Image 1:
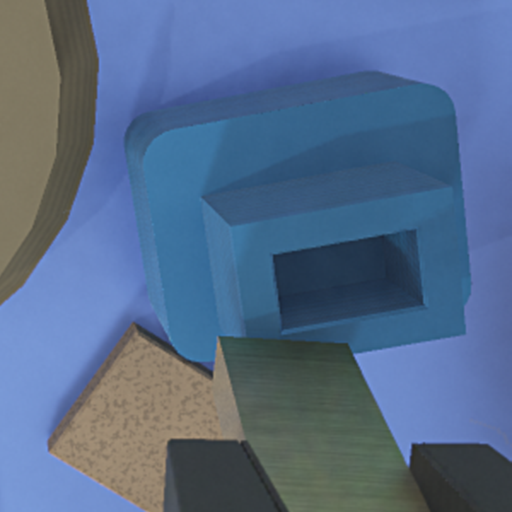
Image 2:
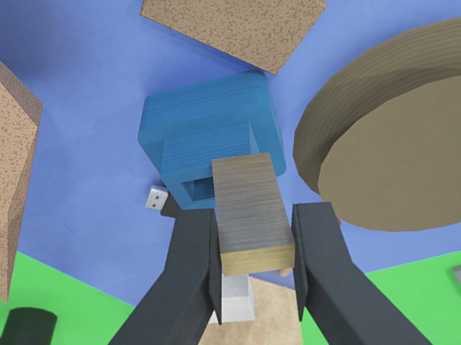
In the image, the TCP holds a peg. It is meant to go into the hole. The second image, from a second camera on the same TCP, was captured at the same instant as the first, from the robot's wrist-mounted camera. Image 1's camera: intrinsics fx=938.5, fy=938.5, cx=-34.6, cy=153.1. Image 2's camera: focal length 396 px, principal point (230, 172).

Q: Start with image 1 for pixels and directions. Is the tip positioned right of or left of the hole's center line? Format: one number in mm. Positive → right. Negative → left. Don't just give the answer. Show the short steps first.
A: Tip at (278, 366), hole at (349, 281)
Gap along the axis ≈ 2.0 mm
Pushed straight in, it lands at (274, 361)
Its miss has a component of 69.4 px left
Scale that way ≈ 6.45 px/mm
Offset = 69.4 / 6.45 = 10.8 mm
=> -10.8

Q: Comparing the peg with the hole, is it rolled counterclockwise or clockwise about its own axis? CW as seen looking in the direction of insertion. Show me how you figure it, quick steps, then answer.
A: Across its tip, its midline runs from (214, 362) to (343, 370)
Matched to the hole, that would run from (214, 373) to (343, 359)
So it's rolled about 12° clockwise
=> Clockwise

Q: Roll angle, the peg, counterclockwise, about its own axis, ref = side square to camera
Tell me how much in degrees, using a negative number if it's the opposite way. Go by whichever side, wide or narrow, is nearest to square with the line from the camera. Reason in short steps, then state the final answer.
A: Across its tip, its midline runs from (214, 362) to (343, 370)
Square to the camera, that would run from (217, 383) to (341, 349)
So it's rolled about 23° clockwise
=> -23

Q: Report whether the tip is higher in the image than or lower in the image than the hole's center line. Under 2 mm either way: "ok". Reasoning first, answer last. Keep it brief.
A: Tip at (278, 366), hole at (349, 281)
Gap along the axis ≈ 2.0 mm
Pushed straight in, it lands at (274, 361)
Its miss has a component of 80.4 px down in the image
Scale that way ≈ 6.11 px/mm
Offset = 80.4 / 6.11 = 13.2 mm
=> Lower

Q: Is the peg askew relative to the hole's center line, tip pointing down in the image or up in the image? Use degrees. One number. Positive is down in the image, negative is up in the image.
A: -11
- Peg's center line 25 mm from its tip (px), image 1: (317, 477)
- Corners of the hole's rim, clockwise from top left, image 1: (273, 255), (417, 230), (425, 306), (283, 331)
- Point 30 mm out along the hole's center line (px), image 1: (446, 361)
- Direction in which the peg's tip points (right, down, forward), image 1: [0.10, -0.37, 0.92]
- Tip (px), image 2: (241, 167)
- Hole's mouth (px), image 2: (214, 188)
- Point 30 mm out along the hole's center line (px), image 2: (213, 261)
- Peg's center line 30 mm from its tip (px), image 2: (253, 232)
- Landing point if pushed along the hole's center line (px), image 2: (241, 162)

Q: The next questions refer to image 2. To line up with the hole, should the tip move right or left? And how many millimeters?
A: Left, 9.5 mm

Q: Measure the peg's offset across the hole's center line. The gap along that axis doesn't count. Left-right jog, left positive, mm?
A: 9.5 mm
